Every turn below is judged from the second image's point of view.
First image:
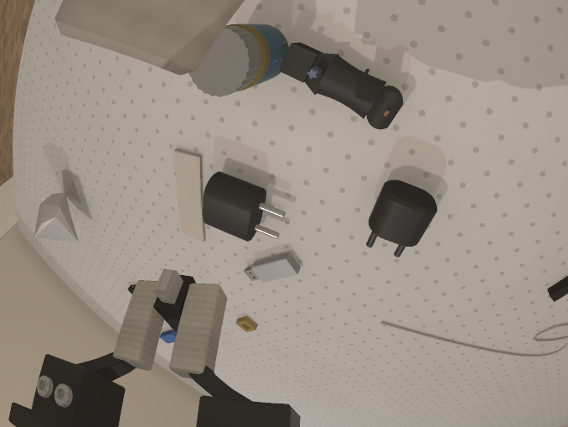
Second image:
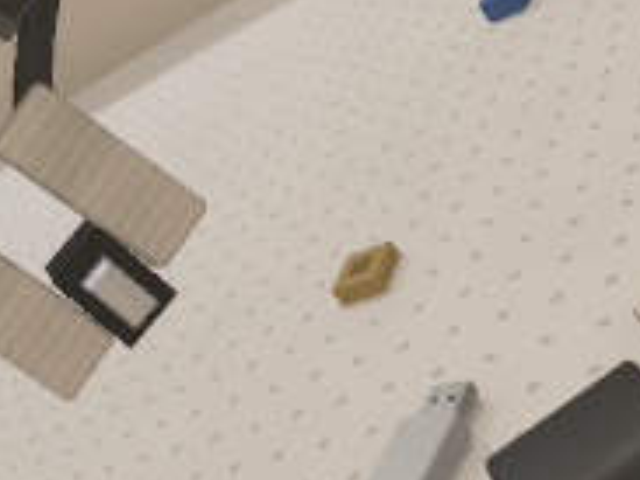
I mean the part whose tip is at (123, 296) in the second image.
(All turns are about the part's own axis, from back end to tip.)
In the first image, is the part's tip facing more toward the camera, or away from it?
Toward

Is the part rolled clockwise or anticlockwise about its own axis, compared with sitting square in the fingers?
Clockwise

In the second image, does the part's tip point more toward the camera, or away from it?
Toward
